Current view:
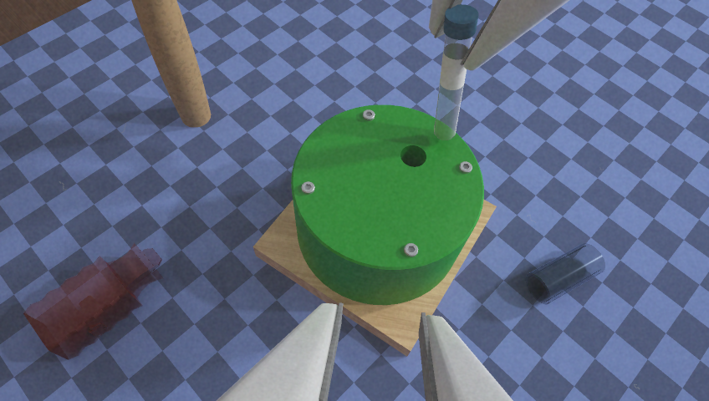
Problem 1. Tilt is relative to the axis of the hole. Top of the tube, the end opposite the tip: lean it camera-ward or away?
Camera-ward
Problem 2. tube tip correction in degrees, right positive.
-6.9
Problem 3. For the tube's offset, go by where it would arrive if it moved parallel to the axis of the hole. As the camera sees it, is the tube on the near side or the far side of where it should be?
the far side
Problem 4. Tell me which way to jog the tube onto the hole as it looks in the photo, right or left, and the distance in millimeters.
Left, 11 millimeters
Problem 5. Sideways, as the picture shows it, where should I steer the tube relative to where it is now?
Further left
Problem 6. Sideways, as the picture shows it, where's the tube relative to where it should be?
Too far right
